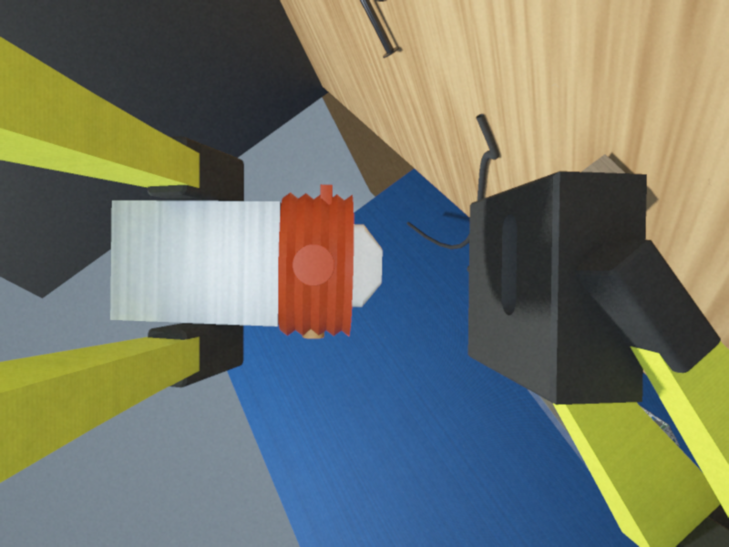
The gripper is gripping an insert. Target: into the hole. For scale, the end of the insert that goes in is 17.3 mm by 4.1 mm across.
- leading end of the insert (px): (381, 266)
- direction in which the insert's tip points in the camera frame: [0.99, 0.02, 0.10]
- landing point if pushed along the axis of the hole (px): (487, 267)
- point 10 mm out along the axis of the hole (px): (459, 264)
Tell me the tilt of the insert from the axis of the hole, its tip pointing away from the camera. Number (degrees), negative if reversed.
-1.9
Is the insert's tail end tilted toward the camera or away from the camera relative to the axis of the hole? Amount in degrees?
away, 1.9°
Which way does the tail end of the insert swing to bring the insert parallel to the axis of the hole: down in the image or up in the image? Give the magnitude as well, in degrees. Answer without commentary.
down, 0.9°
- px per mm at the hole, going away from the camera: 2.2
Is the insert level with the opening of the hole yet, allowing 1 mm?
no
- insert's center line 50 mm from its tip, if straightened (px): (130, 264)
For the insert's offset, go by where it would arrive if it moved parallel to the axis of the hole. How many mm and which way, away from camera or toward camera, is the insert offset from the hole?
10.7 mm away from the camera.
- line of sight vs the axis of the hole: 65.3°
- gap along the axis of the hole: 23.4 mm
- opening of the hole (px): (508, 264)
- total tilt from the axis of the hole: 2.1°
